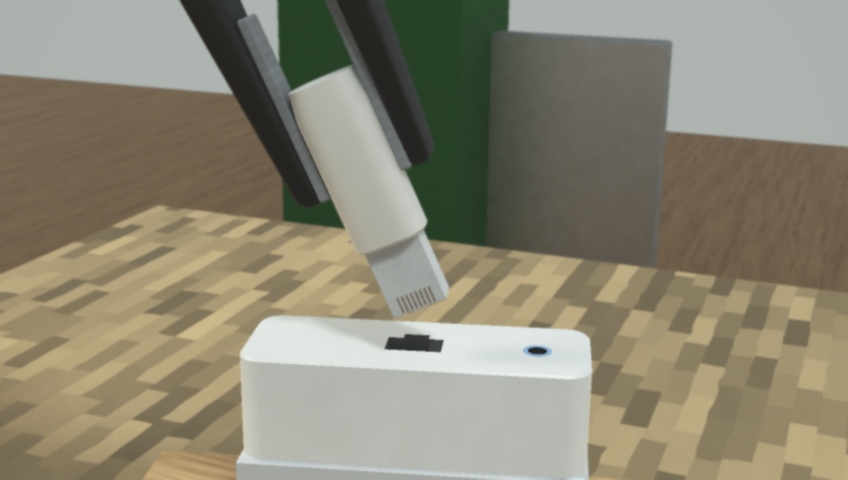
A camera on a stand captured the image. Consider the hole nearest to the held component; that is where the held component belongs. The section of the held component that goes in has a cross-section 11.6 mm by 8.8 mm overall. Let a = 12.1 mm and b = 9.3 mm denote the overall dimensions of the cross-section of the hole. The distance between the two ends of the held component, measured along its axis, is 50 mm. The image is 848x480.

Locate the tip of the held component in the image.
(422, 303)
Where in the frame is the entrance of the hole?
(414, 344)
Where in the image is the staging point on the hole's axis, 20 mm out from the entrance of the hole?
(415, 255)
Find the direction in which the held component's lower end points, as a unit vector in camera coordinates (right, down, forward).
[0.40, 0.89, 0.24]
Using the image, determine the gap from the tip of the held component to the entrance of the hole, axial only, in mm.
11.9 mm
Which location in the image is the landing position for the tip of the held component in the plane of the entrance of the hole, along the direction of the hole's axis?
(421, 356)
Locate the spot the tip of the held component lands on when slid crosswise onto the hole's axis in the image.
(414, 292)
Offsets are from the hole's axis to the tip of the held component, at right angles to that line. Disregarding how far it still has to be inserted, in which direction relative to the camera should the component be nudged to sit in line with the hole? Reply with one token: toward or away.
away
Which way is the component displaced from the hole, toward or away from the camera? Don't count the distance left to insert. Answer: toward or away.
toward
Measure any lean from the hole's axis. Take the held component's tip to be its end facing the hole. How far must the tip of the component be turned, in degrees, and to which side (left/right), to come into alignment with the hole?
23.8 degrees, left
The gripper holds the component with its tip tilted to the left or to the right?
The tip is tilted to the right.
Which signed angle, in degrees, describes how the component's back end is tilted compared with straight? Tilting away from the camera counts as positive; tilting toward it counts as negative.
+2.4°
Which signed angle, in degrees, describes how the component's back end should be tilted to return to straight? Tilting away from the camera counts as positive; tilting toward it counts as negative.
-2.4°
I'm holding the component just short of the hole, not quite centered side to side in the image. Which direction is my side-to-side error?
Rightward.
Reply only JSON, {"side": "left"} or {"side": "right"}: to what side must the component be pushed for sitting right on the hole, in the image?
{"side": "left"}
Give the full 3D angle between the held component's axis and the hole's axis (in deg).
24.0°
